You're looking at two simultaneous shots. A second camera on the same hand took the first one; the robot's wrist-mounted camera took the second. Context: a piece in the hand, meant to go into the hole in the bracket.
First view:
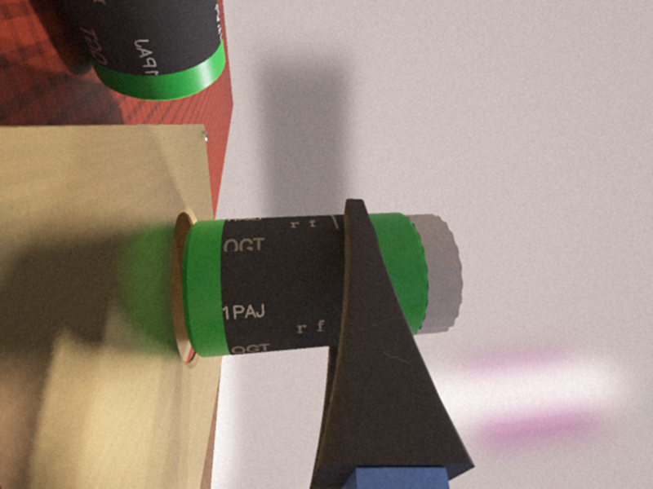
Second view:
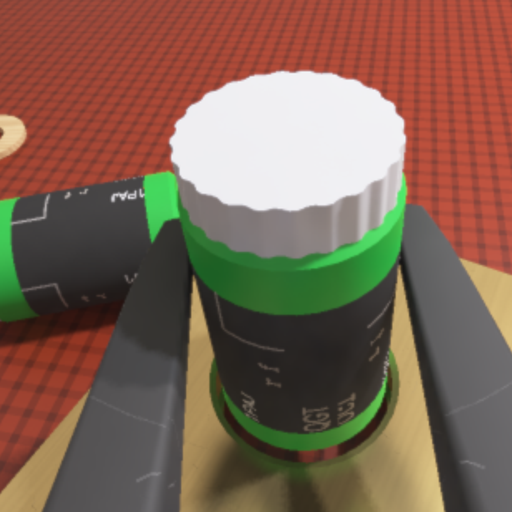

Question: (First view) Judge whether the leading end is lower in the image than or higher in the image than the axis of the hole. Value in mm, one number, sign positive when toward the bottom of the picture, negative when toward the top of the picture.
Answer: 1

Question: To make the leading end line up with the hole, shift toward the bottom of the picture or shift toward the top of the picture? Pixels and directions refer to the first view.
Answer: up

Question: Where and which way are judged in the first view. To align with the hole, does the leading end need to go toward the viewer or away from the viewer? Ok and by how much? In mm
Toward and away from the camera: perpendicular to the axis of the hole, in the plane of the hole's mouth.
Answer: 1 mm away
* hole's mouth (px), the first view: (192, 285)
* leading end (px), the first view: (197, 288)
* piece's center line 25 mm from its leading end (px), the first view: (268, 283)
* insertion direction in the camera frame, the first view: [-0.99, 0.05, -0.15]
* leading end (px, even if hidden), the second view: (303, 373)
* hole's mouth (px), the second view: (303, 373)
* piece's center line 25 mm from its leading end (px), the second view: (299, 323)
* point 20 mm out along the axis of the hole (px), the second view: (300, 334)
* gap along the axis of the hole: 2 mm
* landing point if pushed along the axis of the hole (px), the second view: (303, 376)
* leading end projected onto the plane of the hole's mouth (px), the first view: (191, 288)

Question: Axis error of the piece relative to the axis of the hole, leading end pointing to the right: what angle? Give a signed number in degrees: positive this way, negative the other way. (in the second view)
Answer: 0

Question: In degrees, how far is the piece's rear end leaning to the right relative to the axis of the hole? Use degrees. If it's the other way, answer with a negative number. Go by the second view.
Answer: 0
